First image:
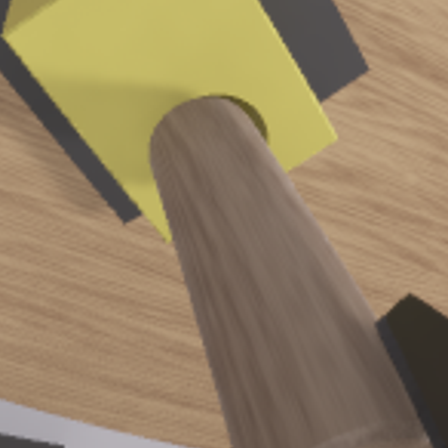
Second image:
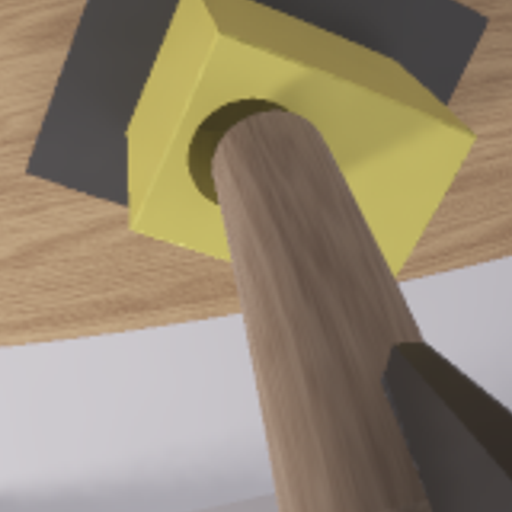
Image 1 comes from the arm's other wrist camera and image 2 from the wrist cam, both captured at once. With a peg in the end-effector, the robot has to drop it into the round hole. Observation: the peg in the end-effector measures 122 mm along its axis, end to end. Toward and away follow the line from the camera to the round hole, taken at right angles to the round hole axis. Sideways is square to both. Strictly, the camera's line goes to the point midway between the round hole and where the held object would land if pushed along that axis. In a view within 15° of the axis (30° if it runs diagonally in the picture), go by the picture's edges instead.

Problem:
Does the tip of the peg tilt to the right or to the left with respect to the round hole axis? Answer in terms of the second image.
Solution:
right

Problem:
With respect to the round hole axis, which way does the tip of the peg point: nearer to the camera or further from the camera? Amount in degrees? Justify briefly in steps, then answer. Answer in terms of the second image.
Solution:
Tip at (269, 161)
50 mm back along its center line: (309, 273)
If it were straight, that would be at (312, 262)
The difference has a component of 9.2 px further from the camera
At about 3.77 px/mm, that's 9.2 / 3.77 = 2.4 mm
Its tail end leans asin(2.4 / 50) = 3° that way, so its tip points nearer to the camera
Final answer: 3 degrees nearer
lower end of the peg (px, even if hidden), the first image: (201, 145)
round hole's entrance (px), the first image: (213, 147)
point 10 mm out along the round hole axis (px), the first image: (219, 163)
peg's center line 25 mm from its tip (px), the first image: (221, 188)
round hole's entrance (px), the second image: (248, 156)
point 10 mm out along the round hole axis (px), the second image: (254, 172)
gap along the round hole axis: 4.0 mm
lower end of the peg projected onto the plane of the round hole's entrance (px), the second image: (267, 155)
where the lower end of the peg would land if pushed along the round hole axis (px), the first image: (199, 139)
